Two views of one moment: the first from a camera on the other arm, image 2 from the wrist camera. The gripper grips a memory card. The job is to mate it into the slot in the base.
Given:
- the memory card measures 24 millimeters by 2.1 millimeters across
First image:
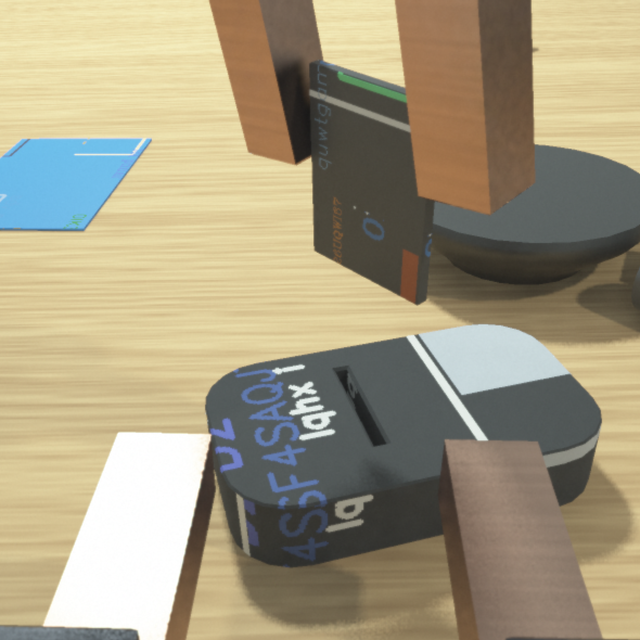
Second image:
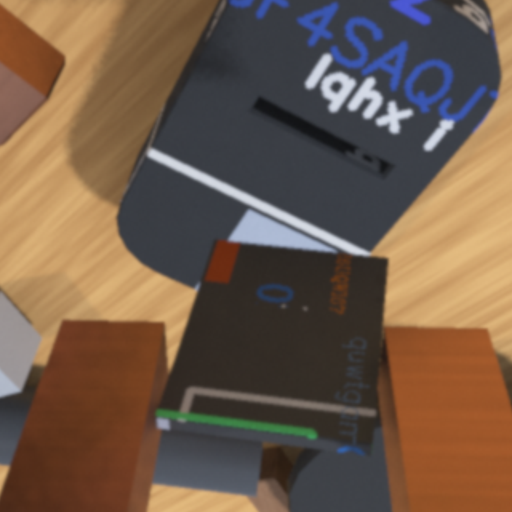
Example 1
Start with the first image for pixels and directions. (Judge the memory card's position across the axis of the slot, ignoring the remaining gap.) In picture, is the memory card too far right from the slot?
Yes
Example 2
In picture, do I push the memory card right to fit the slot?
No
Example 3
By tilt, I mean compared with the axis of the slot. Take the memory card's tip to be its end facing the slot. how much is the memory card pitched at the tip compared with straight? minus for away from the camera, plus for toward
-4°
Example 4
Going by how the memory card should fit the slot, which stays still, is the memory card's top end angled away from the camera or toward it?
The top end is angled 4 degrees toward the camera.
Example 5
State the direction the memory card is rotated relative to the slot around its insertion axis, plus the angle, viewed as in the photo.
counterclockwise, 28°
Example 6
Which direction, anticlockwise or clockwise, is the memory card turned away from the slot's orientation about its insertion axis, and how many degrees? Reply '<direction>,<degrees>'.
anticlockwise,28
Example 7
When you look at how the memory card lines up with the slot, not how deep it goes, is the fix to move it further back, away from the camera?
Yes
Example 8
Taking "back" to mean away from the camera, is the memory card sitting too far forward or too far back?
too far forward
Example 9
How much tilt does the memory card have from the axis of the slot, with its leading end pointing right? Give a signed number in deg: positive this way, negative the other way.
-1
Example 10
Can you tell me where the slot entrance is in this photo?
x=359, y=403
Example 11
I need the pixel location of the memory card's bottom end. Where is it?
x=367, y=275
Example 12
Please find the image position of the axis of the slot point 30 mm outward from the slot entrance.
x=359, y=259
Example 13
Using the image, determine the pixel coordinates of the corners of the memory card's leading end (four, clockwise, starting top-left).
x=313, y=251, x=322, y=247, x=426, y=301, x=417, y=306
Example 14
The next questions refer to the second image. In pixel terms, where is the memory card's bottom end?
x=300, y=253
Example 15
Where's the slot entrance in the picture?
x=322, y=138
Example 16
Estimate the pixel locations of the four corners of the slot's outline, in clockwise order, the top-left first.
x=258, y=98, x=390, y=166, x=382, y=176, x=251, y=109
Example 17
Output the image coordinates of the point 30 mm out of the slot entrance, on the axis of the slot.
x=309, y=264
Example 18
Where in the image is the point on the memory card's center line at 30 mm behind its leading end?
x=265, y=422
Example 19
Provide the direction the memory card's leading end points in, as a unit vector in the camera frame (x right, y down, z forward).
[0.16, -0.64, 0.75]
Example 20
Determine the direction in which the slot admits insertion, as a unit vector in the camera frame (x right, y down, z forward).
[0.10, -0.68, 0.73]
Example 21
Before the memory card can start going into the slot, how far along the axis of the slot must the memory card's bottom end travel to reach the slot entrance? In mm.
27.3 mm
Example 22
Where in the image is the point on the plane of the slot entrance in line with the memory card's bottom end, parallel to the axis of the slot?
x=313, y=140
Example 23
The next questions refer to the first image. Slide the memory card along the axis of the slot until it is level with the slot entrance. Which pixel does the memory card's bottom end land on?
x=366, y=405
